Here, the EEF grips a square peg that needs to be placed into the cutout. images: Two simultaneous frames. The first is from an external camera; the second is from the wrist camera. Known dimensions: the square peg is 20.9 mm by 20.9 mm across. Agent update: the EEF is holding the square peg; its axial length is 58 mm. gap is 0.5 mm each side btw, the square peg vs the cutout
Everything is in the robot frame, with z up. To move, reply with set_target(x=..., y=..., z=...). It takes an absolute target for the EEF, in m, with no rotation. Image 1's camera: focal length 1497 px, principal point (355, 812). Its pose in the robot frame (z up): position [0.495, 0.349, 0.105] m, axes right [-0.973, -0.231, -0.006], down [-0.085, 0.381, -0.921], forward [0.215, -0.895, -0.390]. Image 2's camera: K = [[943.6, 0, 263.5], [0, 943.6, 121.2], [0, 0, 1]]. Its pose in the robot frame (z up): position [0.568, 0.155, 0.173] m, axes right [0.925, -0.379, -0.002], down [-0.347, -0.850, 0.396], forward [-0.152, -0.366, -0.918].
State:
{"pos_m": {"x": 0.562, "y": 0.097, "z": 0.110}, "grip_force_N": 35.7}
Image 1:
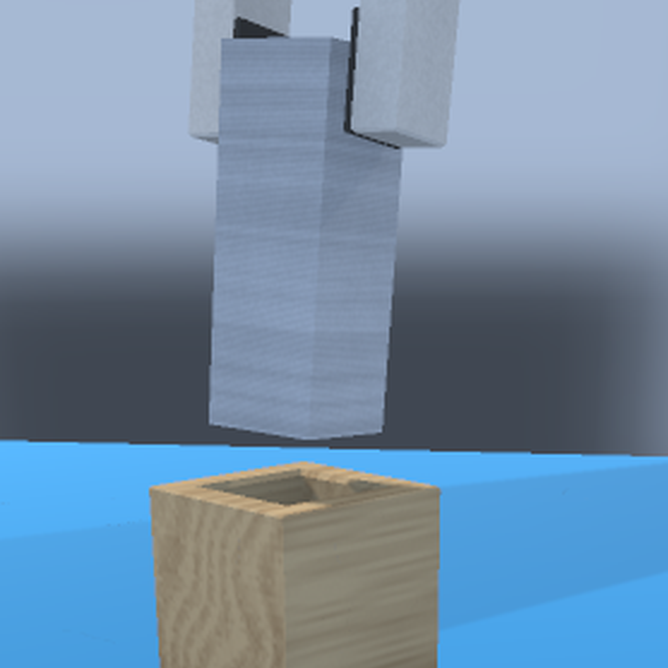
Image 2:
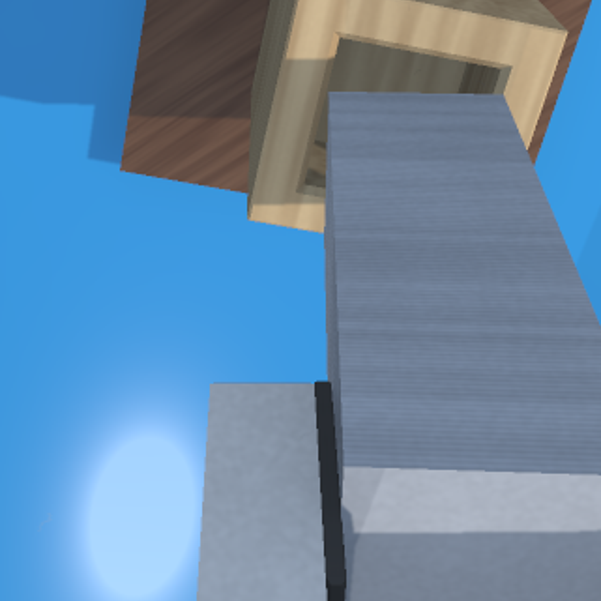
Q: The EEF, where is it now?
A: {"x": 0.562, "y": 0.097, "z": 0.110}
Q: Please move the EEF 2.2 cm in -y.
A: set_target(x=0.562, y=0.075, z=0.110)
